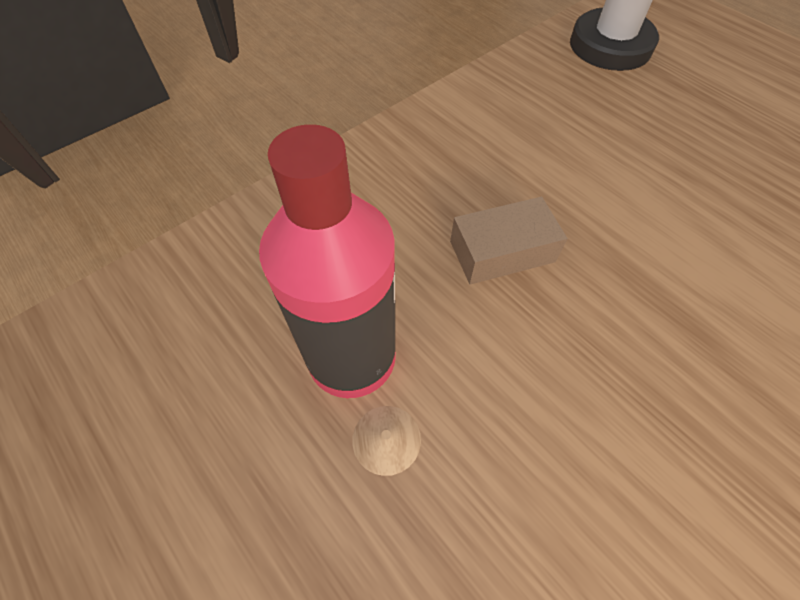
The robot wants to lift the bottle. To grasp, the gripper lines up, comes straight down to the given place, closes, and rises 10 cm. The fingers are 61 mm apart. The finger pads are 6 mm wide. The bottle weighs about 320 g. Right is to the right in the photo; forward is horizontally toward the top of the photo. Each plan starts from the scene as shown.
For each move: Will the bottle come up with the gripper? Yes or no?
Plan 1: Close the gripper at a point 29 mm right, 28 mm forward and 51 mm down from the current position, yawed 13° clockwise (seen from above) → No
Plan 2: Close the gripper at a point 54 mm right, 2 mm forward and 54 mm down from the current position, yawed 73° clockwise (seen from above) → No
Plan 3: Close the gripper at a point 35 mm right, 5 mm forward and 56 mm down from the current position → Yes
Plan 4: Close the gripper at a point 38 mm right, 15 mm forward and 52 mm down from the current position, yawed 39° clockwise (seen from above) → Yes
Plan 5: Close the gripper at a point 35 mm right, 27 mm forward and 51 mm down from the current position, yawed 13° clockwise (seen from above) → No
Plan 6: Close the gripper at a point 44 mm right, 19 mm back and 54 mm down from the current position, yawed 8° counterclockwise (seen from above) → No
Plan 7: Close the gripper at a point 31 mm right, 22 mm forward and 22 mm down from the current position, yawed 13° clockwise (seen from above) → No
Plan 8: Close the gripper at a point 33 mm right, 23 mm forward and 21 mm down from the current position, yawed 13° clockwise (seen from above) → No
